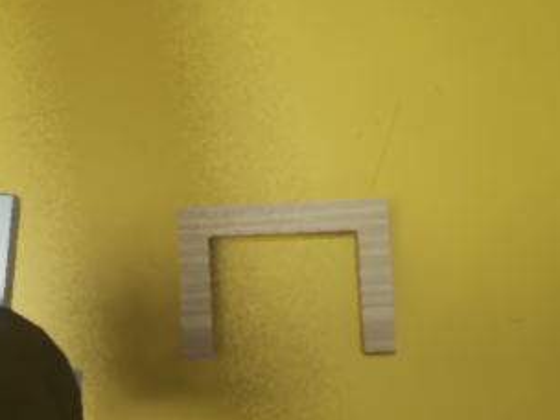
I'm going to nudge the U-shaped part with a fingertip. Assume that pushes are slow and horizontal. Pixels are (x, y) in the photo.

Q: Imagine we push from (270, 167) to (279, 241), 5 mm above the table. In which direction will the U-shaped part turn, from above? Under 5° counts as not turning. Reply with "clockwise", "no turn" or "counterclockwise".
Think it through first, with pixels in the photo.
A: In the photo, it goes mostly down.
The center of mass is at (283, 259).
The push's line passes through the center of mass.
Pushing down, through the center of mass, slides it with almost no turn.
Answer: no turn
